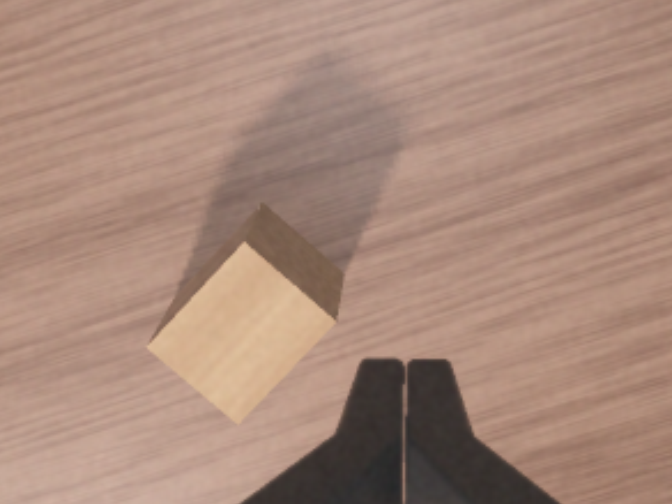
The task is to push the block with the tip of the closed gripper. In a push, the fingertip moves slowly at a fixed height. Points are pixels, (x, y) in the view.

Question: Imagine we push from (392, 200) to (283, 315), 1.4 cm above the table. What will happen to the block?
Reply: It slides, and turns clockwise by about 20° (seen from above).
